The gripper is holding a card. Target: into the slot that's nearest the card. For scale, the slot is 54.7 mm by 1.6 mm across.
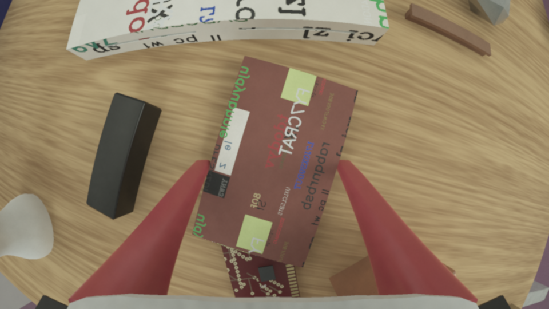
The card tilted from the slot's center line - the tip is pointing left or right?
Right
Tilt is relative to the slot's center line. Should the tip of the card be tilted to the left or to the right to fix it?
The tip should be tilted to the left.
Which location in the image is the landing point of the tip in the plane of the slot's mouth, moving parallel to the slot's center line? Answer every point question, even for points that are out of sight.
(300, 33)
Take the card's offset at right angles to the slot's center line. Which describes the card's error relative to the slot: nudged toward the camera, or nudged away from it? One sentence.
It's nudged away from the camera.
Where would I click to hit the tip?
(301, 71)
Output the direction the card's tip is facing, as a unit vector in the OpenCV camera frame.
[0.29, -0.96, -0.01]
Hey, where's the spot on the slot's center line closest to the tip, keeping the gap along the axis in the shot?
(299, 68)
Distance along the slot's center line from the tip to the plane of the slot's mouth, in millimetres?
20.0 mm
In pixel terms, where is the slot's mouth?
(298, 28)
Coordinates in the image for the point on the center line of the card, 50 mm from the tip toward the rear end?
(269, 179)
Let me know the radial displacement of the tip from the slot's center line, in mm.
4.2 mm
